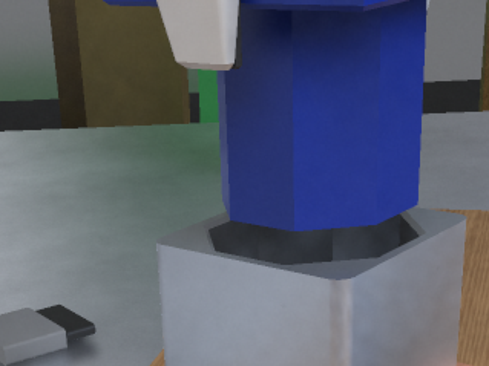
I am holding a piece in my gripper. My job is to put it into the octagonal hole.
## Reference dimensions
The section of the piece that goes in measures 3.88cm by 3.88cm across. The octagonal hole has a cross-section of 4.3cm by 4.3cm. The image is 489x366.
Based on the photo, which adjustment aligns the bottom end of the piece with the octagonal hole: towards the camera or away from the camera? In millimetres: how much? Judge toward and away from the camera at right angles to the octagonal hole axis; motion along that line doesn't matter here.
0.7 mm away
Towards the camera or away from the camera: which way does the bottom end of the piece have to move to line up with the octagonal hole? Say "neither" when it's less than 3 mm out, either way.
neither
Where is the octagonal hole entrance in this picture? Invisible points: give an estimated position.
(311, 228)
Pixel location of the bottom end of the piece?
(317, 202)
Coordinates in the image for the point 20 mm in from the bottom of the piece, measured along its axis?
(317, 104)
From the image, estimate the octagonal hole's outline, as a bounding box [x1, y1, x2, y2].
[209, 200, 417, 262]
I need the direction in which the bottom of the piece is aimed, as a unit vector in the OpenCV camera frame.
[0.07, 0.88, 0.48]
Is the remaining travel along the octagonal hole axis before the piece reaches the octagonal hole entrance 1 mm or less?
No
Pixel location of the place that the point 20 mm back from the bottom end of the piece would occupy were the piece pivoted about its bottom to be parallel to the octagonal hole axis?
(317, 104)
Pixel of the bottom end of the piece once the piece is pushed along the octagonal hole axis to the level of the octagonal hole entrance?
(317, 229)
